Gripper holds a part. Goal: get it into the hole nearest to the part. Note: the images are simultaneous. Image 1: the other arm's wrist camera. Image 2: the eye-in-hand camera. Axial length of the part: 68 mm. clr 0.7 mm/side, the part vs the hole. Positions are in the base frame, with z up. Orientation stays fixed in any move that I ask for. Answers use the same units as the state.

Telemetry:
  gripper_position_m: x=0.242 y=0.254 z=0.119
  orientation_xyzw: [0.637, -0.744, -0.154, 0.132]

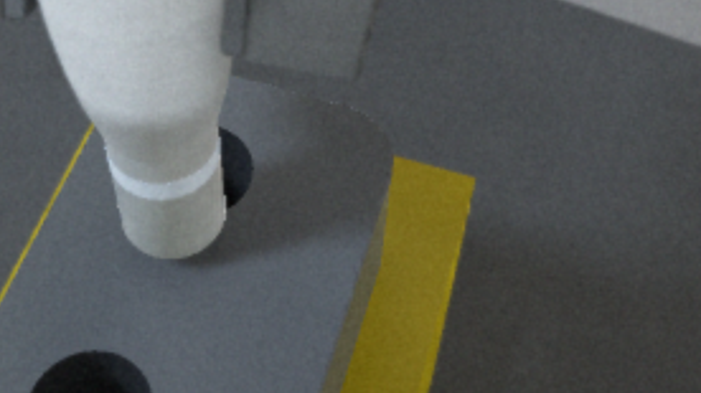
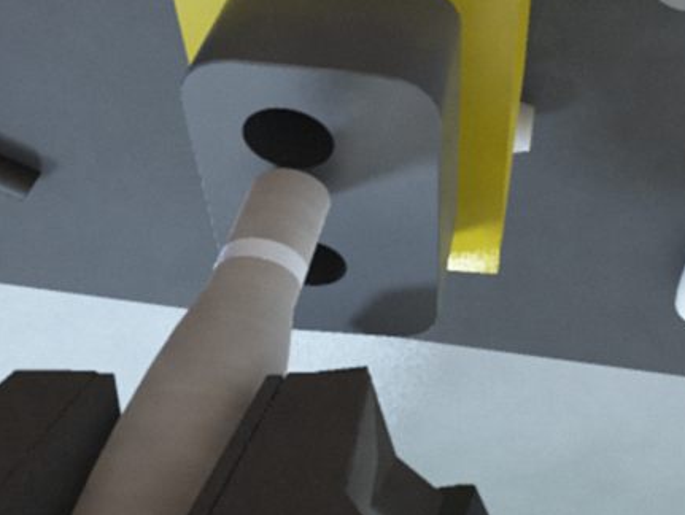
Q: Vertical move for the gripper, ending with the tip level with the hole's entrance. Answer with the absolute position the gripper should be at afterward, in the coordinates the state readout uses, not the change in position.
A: x=0.242 y=0.254 z=0.116
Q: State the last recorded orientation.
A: [0.637, -0.744, -0.154, 0.132]
